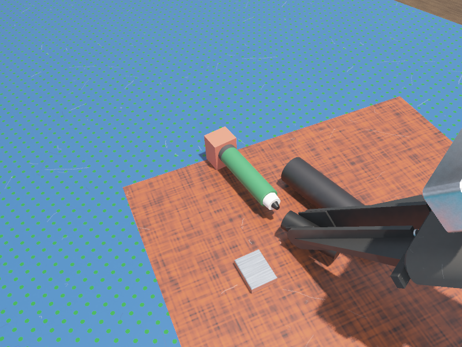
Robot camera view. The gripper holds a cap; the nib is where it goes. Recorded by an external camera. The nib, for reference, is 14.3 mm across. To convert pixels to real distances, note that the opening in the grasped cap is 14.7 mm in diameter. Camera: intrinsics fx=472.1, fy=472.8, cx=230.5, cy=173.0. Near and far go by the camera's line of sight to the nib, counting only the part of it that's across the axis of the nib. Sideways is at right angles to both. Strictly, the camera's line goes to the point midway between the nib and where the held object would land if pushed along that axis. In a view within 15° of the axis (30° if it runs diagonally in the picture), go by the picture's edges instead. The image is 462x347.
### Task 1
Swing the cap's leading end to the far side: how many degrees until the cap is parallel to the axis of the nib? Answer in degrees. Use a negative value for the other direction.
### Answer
+12
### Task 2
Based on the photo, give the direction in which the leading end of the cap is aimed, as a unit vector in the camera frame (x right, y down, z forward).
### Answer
[-0.79, -0.45, 0.42]
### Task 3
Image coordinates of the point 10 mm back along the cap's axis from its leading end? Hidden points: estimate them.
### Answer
(296,225)
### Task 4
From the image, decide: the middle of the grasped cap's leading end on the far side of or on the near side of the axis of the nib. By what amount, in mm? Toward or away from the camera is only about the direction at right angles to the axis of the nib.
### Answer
0.6 mm to the far side
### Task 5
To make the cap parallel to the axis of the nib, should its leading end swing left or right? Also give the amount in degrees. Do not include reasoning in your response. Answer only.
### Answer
17° right
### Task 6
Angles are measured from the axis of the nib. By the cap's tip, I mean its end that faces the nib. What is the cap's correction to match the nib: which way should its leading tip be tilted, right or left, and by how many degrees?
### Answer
Right, 17 degrees
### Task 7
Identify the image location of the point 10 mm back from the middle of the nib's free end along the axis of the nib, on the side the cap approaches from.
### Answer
(284,215)
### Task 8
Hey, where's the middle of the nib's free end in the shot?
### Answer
(277,208)
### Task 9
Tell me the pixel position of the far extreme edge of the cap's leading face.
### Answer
(287,221)
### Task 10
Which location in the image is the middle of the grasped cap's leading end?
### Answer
(286,219)
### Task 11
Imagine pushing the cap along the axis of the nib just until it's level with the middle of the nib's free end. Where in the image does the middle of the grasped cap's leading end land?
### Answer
(277,209)
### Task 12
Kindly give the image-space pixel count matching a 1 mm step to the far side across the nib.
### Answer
0.6
